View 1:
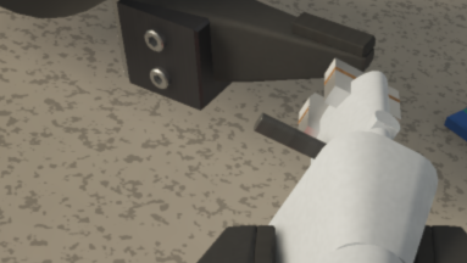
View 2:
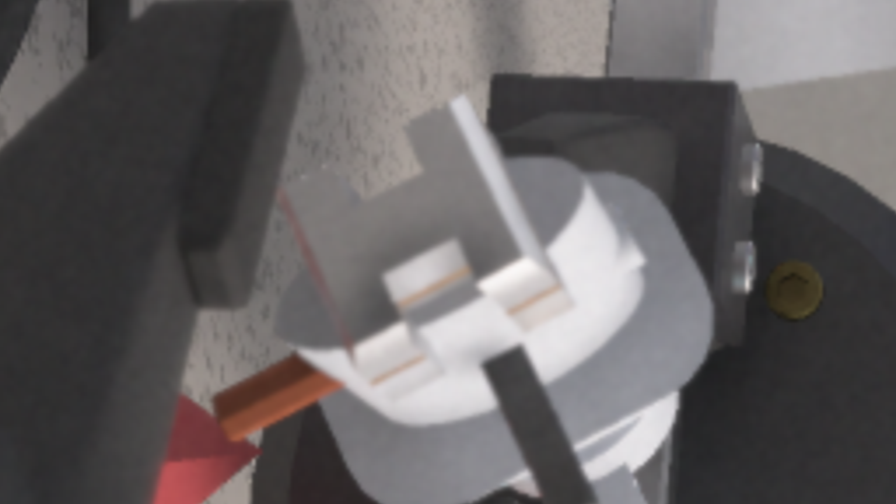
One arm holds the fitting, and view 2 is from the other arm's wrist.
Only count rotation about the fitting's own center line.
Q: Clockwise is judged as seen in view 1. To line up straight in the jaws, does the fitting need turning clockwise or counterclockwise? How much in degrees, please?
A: counterclockwise, 31 deg
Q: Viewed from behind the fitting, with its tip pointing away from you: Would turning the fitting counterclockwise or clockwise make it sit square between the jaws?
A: counterclockwise
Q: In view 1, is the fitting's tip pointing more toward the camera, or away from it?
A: away
